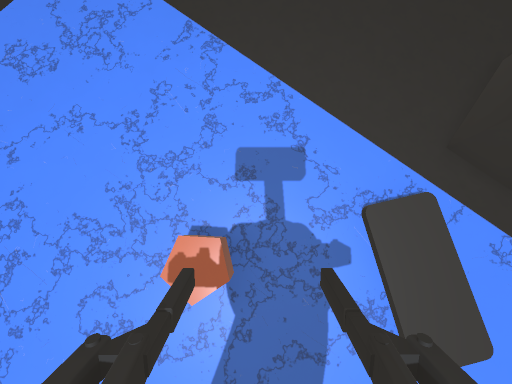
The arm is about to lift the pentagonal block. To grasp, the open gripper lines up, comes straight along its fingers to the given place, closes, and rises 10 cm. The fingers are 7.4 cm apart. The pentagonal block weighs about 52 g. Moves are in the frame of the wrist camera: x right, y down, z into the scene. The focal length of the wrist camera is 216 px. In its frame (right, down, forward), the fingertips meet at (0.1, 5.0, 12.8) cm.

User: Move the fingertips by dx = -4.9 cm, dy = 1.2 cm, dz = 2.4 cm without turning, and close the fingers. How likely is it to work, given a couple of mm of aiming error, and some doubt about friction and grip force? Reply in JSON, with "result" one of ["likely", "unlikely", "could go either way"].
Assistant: {"result": "unlikely"}

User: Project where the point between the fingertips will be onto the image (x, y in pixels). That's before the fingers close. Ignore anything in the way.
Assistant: (187, 280)

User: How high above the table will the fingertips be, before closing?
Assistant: 4.0 cm

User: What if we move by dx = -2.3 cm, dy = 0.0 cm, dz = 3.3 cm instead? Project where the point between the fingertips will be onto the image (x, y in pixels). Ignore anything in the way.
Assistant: (226, 259)

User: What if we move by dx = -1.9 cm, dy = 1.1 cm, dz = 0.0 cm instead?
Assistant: (224, 295)

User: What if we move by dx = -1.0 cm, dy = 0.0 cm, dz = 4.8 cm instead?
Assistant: (244, 253)

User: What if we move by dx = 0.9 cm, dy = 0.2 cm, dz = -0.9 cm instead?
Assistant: (274, 287)

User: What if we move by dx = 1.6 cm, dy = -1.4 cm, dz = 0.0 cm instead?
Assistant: (283, 254)

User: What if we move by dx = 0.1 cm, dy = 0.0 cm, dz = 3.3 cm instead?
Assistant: (259, 259)

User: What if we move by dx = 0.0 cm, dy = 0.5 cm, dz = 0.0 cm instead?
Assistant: (257, 285)
